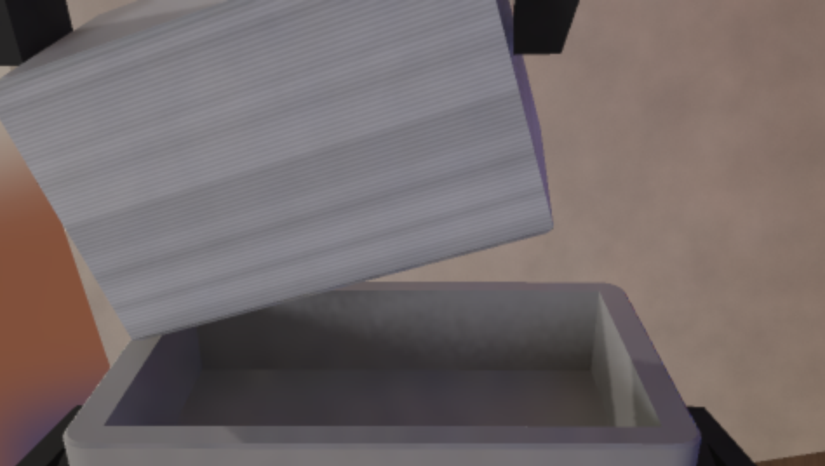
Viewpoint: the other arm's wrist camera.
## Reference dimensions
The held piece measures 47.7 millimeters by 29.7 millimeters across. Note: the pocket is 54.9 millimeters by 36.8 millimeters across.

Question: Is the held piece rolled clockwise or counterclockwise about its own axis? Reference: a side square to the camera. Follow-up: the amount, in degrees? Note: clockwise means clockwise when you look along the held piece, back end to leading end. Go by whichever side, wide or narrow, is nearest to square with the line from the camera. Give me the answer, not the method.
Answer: 16° clockwise
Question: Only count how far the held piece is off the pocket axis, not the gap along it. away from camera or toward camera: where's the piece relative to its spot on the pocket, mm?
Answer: away from camera, 9.1 mm
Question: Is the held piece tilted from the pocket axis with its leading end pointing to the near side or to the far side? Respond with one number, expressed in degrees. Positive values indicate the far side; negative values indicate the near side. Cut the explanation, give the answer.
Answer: 5
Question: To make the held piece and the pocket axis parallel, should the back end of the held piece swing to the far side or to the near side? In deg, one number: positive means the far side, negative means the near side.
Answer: 5
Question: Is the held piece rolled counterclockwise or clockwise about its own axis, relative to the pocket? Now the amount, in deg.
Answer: 5° clockwise
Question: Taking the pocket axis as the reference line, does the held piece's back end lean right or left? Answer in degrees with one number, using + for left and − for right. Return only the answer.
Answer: 18
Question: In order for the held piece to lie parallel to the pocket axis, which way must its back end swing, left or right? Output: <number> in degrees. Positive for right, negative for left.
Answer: 18
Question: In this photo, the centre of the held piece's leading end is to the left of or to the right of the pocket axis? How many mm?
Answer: 4.2 mm left
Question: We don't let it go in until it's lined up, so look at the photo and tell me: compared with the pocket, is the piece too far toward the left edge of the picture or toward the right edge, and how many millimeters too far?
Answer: Toward the left edge, 4.2 mm
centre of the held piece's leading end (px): (351, 232)
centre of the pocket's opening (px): (390, 347)
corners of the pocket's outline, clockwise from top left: (191, 289), (599, 290), (662, 426), (103, 425)
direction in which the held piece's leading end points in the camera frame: [0.30, 0.77, 0.56]
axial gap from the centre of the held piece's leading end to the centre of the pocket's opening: 10.9 mm
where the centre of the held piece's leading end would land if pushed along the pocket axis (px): (354, 318)
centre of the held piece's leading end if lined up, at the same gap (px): (388, 257)
